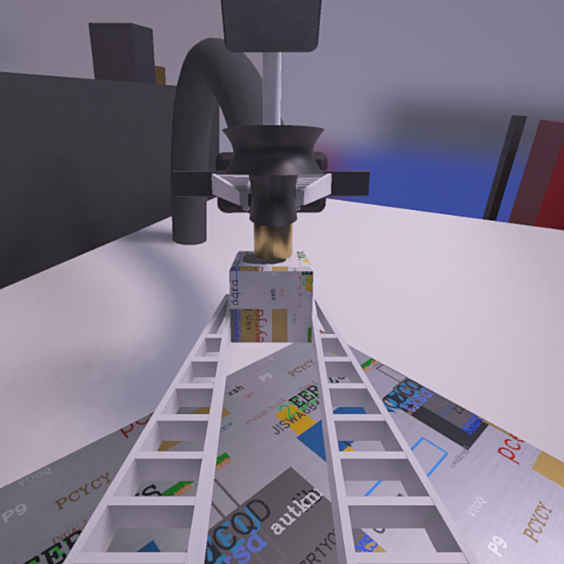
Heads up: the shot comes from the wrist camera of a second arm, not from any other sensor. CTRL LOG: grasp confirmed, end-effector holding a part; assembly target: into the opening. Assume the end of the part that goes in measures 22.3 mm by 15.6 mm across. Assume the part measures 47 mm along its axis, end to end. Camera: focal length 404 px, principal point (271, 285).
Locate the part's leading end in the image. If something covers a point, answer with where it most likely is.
(273, 253)
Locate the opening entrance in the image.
(264, 258)
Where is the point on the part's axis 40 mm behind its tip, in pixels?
(273, 150)
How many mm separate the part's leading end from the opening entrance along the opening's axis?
1.0 mm
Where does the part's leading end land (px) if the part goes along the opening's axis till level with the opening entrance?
(273, 256)
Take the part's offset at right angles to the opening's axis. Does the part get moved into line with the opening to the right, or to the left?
left
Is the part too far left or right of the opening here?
right
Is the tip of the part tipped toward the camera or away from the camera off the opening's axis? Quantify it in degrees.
Away, 2°
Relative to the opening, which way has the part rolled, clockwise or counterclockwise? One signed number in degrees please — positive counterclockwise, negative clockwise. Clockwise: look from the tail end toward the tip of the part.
0
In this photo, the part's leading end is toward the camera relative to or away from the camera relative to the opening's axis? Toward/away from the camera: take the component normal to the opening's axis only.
Away
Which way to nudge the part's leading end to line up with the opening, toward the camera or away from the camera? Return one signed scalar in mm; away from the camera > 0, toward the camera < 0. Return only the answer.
-4.5
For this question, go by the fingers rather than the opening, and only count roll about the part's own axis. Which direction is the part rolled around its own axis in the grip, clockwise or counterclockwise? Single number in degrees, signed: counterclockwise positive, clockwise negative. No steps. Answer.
0
